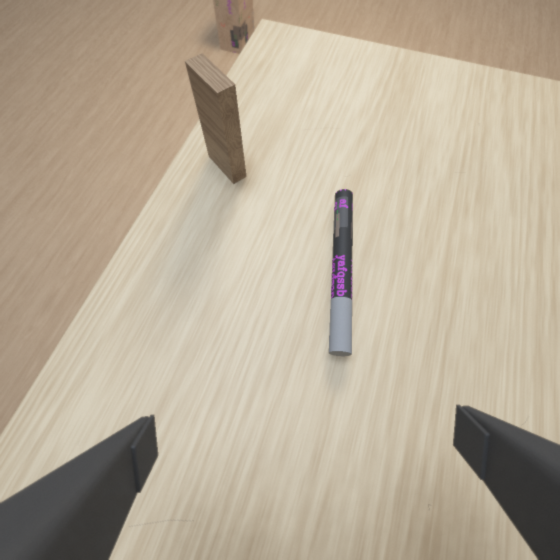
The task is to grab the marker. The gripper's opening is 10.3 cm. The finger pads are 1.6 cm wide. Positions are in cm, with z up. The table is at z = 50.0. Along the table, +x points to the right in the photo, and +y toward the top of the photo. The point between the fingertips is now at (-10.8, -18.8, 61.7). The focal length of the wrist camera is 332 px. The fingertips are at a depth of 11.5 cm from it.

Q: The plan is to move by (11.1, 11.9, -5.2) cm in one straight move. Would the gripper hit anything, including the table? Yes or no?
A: No
